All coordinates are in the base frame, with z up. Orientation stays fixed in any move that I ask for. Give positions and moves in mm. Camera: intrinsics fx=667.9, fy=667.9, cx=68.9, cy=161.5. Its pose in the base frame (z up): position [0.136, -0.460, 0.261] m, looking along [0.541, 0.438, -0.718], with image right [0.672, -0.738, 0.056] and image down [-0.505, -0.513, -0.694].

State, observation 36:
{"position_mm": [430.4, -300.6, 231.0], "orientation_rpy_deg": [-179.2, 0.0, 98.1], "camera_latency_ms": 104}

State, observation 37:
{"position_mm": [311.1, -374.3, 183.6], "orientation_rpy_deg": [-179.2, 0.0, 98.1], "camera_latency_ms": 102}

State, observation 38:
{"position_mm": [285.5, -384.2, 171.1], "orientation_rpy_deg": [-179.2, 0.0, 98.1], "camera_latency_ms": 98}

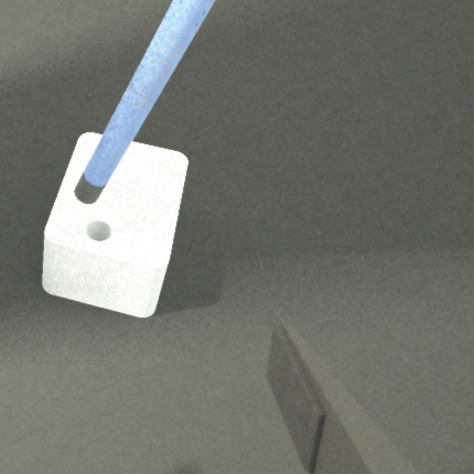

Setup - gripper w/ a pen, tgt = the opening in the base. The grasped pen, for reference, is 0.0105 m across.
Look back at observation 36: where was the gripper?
[430.4, -300.6, 231.0]
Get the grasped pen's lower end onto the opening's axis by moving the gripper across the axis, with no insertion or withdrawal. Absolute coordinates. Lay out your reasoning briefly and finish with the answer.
Now at [285.5, -384.2, 171.1]
Move by [2.5, -7.2, 0.0]
x: 285.5 + 2.5 = 288.0
y: -384.2 - 7.2 = -391.4
z: 171.1 + 0.0 = 171.1
Answer: [288.0, -391.4, 171.1]
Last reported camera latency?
98 ms
